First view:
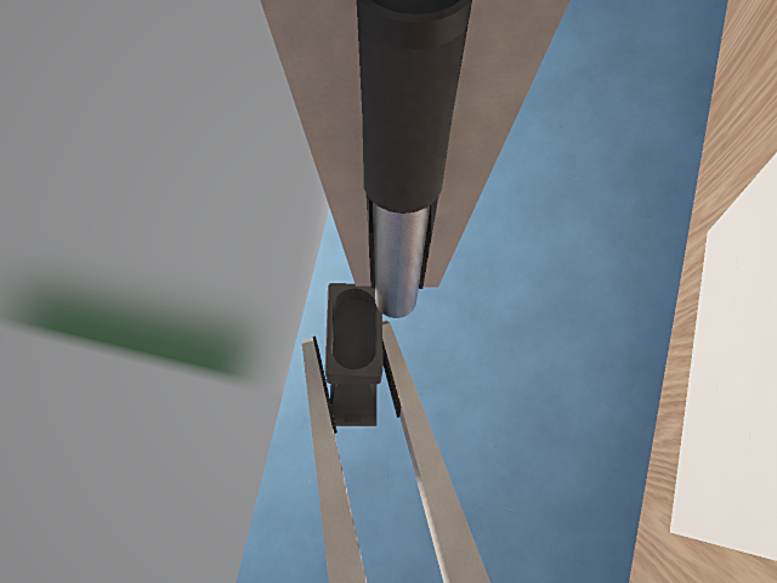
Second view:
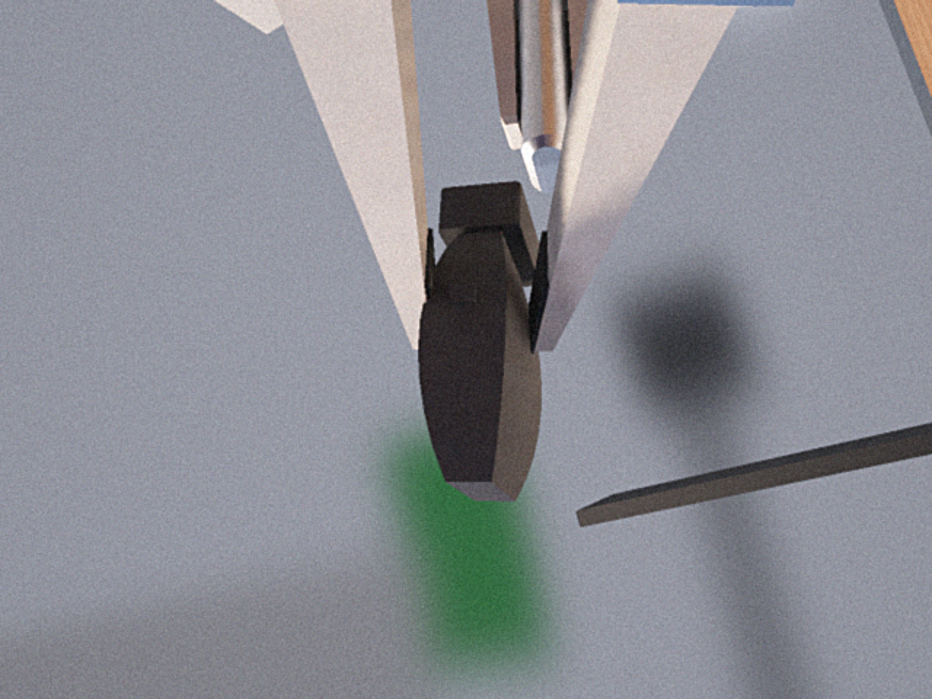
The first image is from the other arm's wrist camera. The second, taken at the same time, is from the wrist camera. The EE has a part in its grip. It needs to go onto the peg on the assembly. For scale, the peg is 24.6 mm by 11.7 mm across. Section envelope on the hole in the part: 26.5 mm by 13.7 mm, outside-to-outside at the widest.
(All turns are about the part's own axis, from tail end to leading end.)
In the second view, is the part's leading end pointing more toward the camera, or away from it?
Away

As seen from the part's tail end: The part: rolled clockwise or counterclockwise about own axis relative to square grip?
Counterclockwise

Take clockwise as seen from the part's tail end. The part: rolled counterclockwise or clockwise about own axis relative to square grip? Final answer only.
Counterclockwise

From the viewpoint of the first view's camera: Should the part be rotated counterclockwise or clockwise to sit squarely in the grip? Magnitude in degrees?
13.9° counterclockwise
